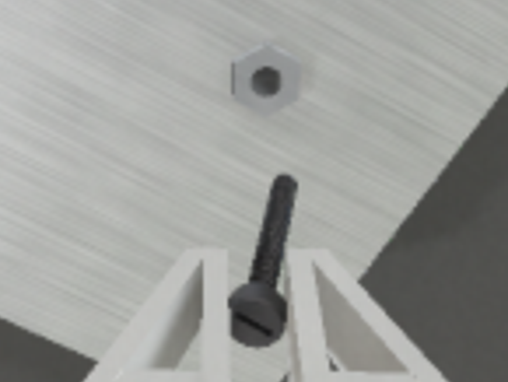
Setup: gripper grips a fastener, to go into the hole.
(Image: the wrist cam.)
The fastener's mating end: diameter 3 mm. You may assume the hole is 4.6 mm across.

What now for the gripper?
Tilt the fastener's back end 9.4° right, pivoting on its tip. Shift the fastener 0.7 mm left. Then push it straight in.
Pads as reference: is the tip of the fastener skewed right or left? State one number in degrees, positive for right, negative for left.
9.5
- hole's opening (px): (266, 82)
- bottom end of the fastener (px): (284, 184)
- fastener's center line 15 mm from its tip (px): (269, 253)
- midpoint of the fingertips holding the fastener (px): (255, 281)
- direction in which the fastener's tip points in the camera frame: [0.18, -0.46, 0.87]
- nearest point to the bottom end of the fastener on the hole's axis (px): (278, 183)
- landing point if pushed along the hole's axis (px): (271, 82)
